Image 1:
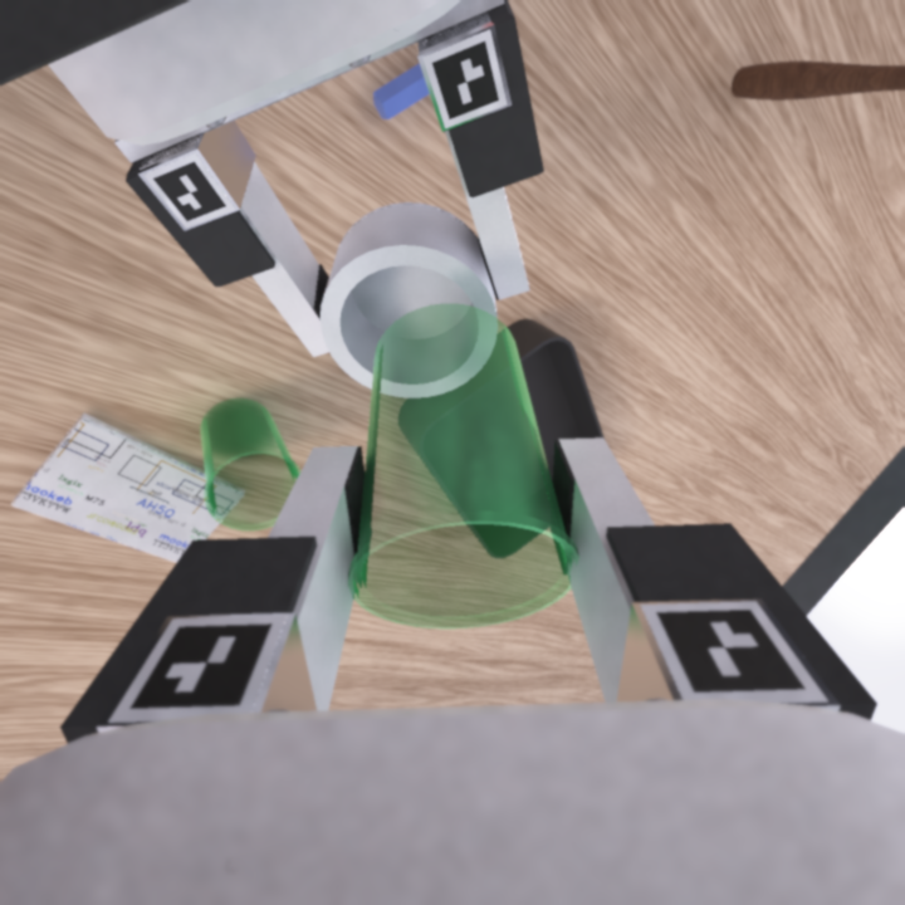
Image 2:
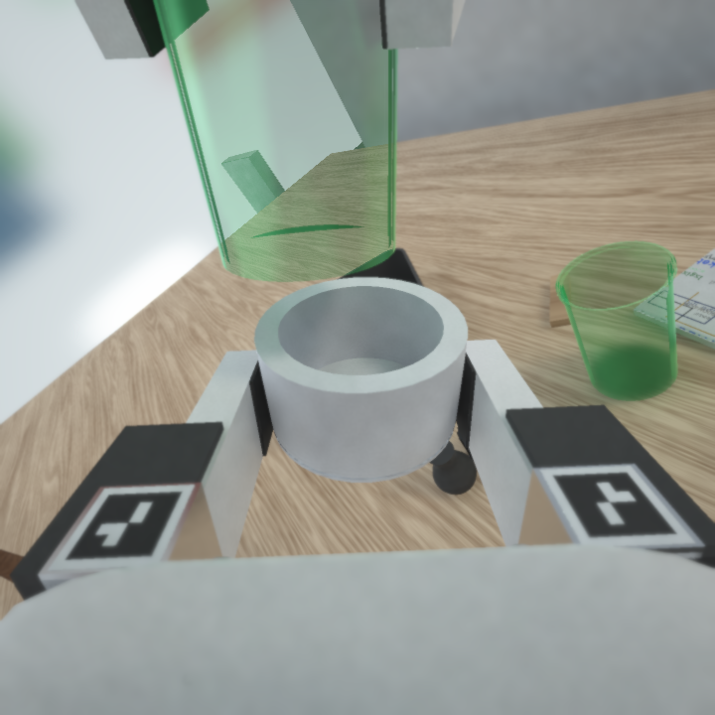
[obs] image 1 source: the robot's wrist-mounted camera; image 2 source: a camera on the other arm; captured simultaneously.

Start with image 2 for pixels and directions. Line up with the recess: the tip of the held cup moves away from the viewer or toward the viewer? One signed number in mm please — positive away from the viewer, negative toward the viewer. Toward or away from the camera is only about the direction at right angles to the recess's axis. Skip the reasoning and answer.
-2.4
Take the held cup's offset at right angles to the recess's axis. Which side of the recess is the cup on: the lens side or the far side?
the far side
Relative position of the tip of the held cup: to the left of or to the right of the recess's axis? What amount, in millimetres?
left, 11.1 mm
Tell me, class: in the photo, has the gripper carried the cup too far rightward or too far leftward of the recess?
It has carried it too far leftward.
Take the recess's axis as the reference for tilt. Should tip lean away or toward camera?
away
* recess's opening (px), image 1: [409, 330]
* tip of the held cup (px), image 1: [446, 363]
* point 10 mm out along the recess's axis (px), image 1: [408, 349]
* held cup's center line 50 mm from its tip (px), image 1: [459, 512]
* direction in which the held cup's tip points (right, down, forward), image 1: [-0.07, -0.77, 0.64]
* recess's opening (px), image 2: [360, 323]
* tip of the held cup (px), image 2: [310, 250]
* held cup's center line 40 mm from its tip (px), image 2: [284, 39]
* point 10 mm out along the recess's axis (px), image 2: [359, 289]
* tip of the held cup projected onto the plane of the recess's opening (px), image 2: [317, 321]
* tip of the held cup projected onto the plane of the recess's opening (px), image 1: [445, 324]
